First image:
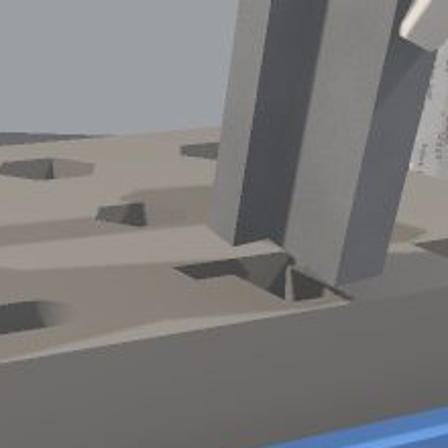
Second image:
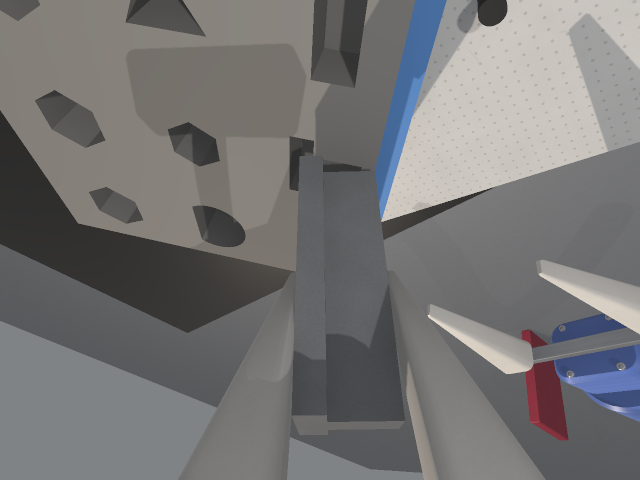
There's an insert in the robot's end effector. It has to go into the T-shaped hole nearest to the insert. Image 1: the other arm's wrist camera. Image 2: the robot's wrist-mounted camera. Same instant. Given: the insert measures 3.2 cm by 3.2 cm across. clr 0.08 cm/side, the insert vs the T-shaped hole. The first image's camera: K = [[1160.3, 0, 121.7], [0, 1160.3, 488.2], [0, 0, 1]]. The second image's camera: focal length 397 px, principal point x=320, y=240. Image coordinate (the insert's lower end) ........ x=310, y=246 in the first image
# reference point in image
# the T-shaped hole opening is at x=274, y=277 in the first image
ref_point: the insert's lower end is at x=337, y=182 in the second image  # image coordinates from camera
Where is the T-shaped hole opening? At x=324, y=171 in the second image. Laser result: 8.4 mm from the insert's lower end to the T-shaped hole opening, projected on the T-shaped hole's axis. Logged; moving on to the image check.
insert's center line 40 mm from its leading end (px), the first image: x=347, y=60
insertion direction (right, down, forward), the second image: [0.21, -0.78, 0.59]
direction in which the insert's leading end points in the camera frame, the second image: [-0.01, -0.82, 0.57]
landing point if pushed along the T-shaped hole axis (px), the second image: x=341, y=169
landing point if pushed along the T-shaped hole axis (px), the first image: x=307, y=284
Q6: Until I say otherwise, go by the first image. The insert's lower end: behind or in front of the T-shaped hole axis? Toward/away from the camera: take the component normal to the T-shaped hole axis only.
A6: in front
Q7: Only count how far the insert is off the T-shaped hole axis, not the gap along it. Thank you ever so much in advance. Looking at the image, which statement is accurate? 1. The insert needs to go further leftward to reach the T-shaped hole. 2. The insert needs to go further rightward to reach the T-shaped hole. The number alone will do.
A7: 1
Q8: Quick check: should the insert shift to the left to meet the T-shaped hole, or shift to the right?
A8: It should shift to the left.
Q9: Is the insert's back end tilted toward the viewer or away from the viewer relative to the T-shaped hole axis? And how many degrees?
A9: toward, 11 degrees
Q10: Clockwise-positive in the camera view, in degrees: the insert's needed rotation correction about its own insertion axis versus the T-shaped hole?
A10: 5°
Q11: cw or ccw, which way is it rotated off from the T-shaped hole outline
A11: ccw
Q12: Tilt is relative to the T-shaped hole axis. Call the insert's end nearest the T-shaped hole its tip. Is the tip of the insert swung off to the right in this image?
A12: No.
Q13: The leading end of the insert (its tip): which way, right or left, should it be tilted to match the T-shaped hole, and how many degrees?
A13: Right, 6°
